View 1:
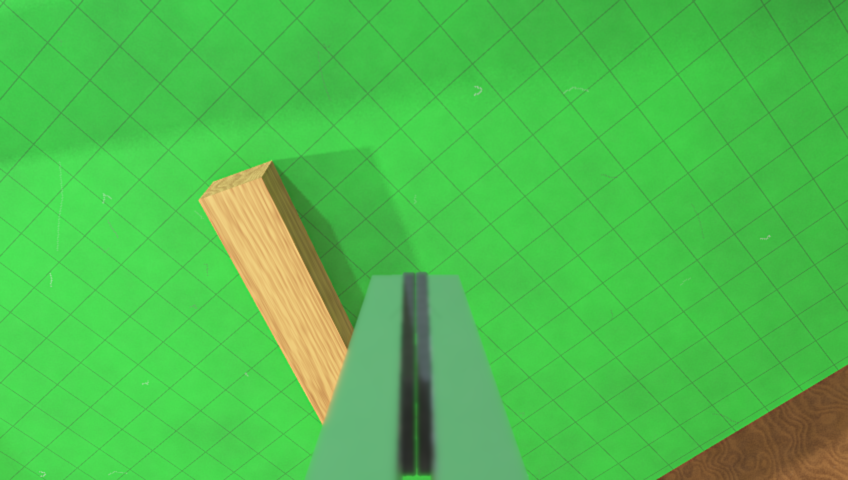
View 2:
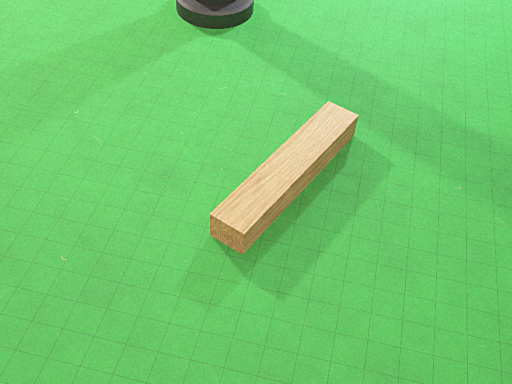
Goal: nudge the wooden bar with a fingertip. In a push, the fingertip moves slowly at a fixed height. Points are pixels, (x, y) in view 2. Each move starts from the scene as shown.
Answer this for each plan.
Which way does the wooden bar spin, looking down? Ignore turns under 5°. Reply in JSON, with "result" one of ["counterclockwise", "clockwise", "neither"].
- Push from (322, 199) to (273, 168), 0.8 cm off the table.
{"result": "clockwise"}
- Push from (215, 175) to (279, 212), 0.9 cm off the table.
{"result": "counterclockwise"}
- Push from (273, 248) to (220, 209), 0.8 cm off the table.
{"result": "clockwise"}
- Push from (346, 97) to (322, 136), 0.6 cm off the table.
{"result": "neither"}
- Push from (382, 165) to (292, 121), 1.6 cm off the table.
{"result": "counterclockwise"}
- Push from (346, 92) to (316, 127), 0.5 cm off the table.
{"result": "neither"}
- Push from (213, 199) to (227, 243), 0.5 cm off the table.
{"result": "counterclockwise"}
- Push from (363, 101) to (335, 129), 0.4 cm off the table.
{"result": "neither"}
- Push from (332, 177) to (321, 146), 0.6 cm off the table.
{"result": "counterclockwise"}
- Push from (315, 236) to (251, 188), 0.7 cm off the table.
{"result": "clockwise"}
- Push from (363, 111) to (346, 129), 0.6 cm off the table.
{"result": "neither"}
